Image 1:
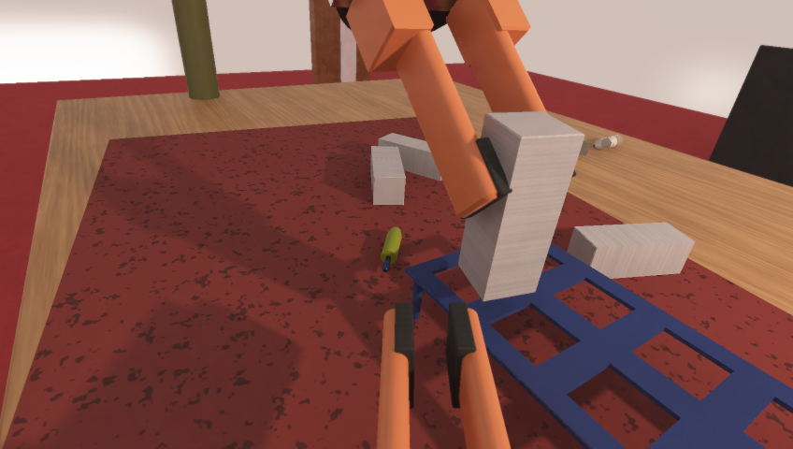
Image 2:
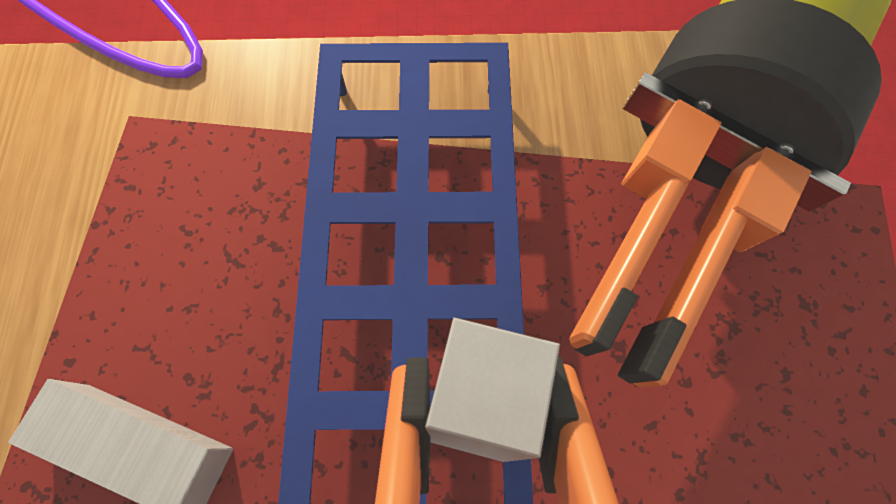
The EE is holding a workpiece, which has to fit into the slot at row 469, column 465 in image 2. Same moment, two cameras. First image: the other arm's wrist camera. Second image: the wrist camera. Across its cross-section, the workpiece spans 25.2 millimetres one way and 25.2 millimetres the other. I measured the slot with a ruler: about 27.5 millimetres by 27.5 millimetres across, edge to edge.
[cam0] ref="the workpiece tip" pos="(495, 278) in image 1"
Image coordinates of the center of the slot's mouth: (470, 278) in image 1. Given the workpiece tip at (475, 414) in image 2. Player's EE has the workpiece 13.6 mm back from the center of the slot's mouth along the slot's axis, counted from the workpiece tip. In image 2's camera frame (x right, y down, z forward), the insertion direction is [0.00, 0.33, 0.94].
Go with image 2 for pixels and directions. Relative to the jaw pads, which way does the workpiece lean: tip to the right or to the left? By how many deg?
1 deg left
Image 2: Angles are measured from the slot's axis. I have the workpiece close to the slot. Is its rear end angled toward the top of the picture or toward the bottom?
Top
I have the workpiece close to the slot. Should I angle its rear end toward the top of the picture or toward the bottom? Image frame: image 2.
Bottom
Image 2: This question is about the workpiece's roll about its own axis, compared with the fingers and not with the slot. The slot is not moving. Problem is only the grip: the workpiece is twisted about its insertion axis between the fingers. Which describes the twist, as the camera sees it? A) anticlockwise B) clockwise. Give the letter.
B
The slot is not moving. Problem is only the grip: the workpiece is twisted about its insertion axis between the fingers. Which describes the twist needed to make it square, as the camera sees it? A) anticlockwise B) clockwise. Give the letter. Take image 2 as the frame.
A
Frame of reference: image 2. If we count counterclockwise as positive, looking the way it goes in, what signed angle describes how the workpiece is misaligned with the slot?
-15°
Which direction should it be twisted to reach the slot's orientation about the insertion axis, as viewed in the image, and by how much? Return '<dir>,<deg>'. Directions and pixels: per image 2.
counterclockwise,15
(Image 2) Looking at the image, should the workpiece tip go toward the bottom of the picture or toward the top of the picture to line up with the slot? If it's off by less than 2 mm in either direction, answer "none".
Down
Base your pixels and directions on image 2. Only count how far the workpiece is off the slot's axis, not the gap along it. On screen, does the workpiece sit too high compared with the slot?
Yes
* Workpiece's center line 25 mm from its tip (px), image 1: (506, 232)
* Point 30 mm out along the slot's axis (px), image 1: (479, 226)
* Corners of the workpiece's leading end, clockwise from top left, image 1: (459, 265), (505, 259), (533, 292), (483, 301)
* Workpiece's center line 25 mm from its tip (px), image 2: (480, 406)
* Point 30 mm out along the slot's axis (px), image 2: (467, 473)
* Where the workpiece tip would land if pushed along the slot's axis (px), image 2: (473, 416)
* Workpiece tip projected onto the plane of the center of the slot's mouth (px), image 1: (490, 302)
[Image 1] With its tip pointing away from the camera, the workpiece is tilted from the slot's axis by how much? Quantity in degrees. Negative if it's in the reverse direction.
2
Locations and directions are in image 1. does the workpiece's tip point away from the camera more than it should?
yes
